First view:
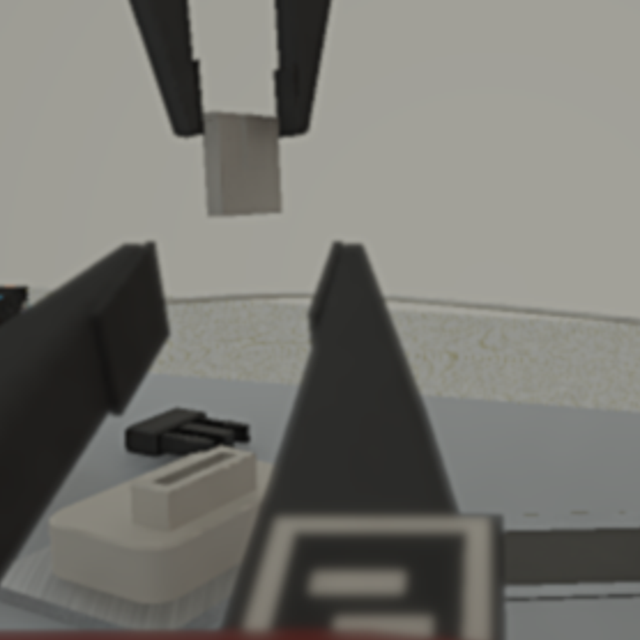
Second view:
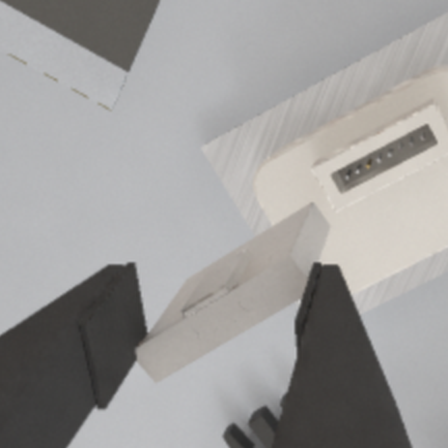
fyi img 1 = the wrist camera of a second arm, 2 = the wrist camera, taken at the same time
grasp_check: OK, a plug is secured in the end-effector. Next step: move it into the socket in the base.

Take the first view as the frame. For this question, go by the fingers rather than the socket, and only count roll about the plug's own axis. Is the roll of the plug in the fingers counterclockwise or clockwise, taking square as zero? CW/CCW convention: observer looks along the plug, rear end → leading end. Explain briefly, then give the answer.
Across its leading end, its midline runs from (237, 215) to (254, 214)
Square in the fingers, that would run from (242, 214) to (250, 215)
So it's rolled about 32° counterclockwise
Answer: Counterclockwise

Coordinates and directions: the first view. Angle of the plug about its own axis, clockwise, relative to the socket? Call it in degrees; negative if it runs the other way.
-4

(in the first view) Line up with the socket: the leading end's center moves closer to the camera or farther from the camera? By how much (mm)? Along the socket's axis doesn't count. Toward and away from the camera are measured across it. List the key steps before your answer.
Leading end at (246, 215), socket at (196, 467)
Gap along the axis ≈ 67.2 mm
Pushed straight in, it lands at (252, 451)
Its miss has a component of 12.5 px farther from the camera
Scale that way ≈ 1.22 px/mm
Offset = 12.5 / 1.22 = 10.2 mm
Answer: 10.2 mm closer

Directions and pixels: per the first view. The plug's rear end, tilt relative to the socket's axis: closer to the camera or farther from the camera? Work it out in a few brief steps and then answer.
If it were straight, the plug would be seen about 84° from end-on
It's seen about 88° from end-on
Its rear end leans 88 - 84 = 4° farther from the camera, so its leading end points closer to the camera
Answer: Farther

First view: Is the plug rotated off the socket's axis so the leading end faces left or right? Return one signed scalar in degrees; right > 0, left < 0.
1

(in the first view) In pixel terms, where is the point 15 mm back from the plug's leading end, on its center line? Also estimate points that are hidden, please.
(243, 159)

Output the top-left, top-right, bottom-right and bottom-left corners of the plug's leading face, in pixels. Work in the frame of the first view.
(206, 217), (266, 213), (283, 212), (223, 217)

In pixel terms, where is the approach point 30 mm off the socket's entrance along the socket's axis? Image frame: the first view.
(192, 359)

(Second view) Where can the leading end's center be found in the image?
(257, 253)

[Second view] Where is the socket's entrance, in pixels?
(383, 159)

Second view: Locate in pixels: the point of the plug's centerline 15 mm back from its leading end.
(238, 288)

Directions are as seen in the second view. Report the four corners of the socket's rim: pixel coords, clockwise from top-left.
(329, 174), (427, 122), (438, 143), (340, 194)

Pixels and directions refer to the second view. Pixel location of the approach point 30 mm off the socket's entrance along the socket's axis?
(375, 184)

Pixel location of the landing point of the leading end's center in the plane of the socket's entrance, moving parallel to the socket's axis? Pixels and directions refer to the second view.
(311, 175)
